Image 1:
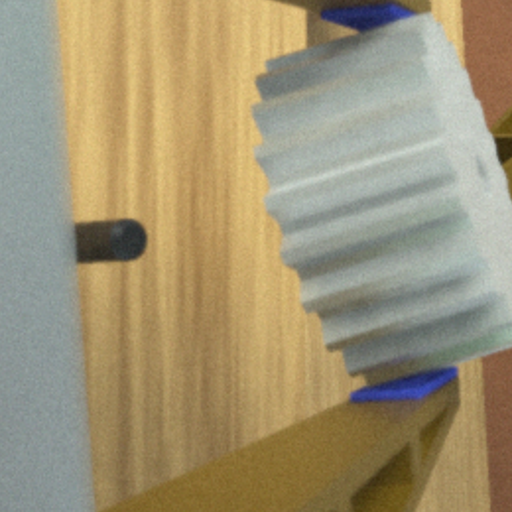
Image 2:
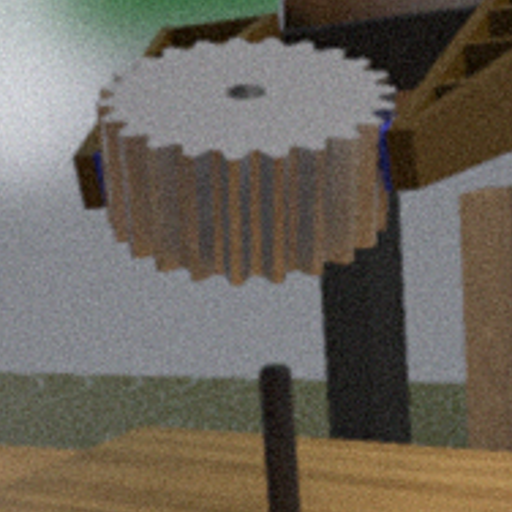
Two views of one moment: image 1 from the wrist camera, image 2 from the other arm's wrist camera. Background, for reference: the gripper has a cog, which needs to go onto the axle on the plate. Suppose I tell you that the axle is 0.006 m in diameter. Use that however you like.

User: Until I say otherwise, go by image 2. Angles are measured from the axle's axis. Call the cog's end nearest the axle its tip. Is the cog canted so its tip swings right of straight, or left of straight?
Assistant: Left
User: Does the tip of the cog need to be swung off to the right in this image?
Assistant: Yes.
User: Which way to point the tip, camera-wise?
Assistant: Toward the camera.
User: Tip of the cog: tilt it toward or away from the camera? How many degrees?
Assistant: Toward, 26.0°
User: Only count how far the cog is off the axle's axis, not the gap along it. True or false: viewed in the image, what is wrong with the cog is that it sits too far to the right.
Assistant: False
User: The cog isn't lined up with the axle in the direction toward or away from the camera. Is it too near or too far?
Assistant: Too near
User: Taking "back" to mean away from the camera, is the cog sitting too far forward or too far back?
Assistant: too far forward
